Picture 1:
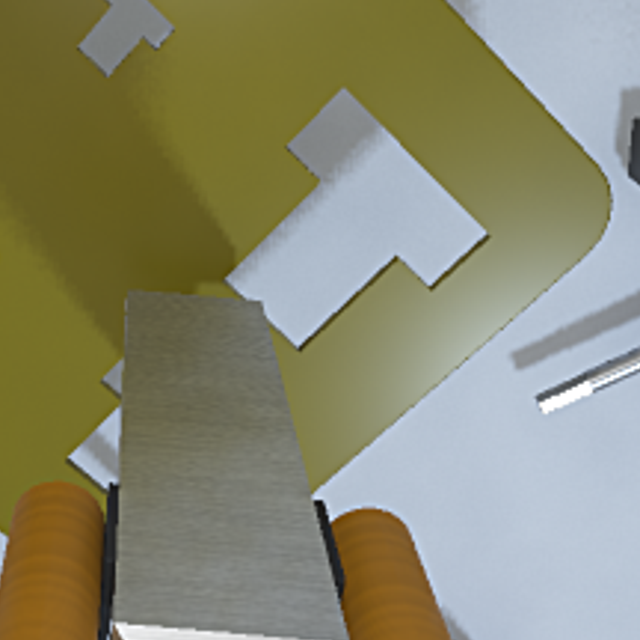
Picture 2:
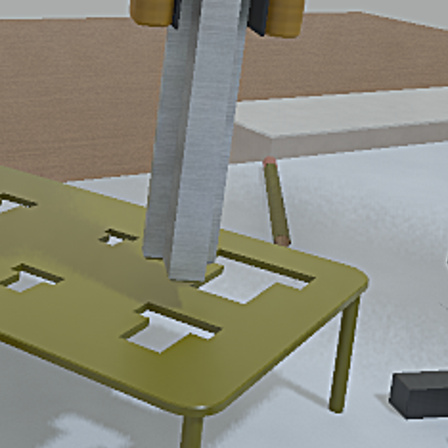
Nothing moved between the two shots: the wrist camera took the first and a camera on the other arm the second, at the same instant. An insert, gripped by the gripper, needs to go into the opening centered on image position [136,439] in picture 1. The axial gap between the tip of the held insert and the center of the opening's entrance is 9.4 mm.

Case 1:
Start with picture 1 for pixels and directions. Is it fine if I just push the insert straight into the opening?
Not yet. Twist the insert 37 deg clockwise, as seen from its rear end. Shift the insert 7.8 mm to the left and 19.8 mm away from the viewer. Then slide it straight in.
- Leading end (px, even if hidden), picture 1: [186, 356]
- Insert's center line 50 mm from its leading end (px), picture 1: [197, 493]
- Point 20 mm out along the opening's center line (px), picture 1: [131, 491]
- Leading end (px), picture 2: [181, 269]
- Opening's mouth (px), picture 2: [162, 329]
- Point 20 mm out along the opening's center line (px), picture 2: [168, 261]
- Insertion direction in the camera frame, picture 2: [-0.05, 0.96, 0.27]
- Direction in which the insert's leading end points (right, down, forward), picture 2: [-0.08, 0.97, 0.25]
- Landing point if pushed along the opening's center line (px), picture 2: [178, 299]
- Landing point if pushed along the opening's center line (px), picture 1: [187, 336]
